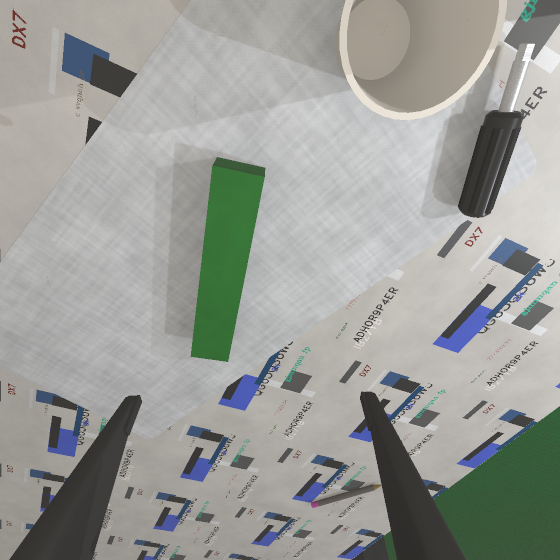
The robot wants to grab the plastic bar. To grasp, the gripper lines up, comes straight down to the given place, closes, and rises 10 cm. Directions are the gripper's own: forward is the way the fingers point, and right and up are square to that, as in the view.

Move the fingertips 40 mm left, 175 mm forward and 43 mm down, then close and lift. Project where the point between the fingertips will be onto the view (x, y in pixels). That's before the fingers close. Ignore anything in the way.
[219, 271]

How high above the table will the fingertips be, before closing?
12 mm

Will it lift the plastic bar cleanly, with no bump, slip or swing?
Yes.

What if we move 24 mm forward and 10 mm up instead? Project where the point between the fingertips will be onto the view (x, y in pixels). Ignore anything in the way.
[253, 340]

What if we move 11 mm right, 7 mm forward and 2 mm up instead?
[276, 380]
